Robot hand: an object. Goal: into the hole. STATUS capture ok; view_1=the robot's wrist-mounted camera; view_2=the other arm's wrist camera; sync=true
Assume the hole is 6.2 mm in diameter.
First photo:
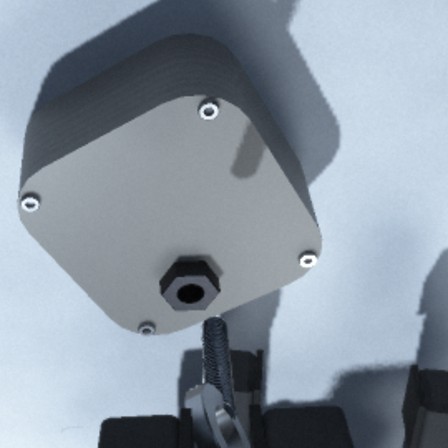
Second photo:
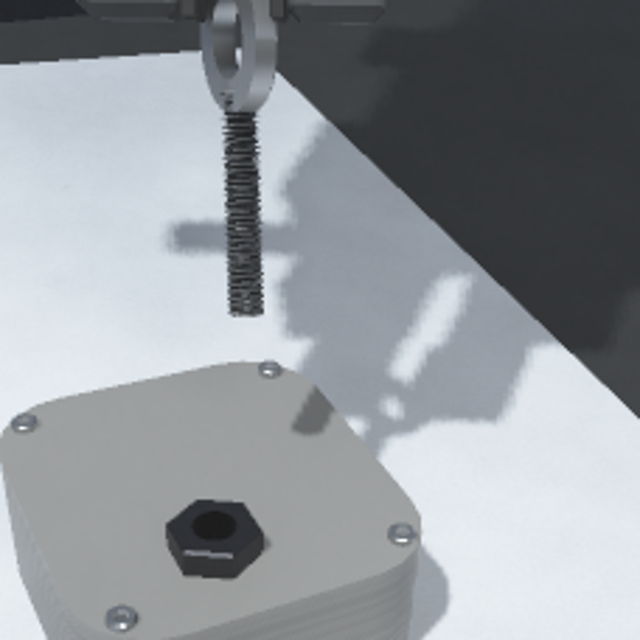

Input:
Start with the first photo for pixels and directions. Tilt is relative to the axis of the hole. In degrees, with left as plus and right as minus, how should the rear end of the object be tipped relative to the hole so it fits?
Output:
-2°
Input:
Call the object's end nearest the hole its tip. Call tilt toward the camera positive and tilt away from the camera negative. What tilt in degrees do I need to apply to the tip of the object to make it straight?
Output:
+18°
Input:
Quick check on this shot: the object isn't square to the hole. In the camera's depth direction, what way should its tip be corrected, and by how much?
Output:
Toward the camera, 18°
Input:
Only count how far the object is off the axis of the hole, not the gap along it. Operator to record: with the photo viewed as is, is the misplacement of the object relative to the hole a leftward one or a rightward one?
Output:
Rightward
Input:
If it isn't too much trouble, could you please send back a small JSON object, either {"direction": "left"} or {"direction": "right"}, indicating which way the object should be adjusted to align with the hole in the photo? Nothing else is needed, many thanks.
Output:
{"direction": "left"}
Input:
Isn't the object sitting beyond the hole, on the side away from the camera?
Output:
No
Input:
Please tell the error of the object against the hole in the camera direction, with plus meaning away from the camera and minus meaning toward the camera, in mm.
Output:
-15 mm
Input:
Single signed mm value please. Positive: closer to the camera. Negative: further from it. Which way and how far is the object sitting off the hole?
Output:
15
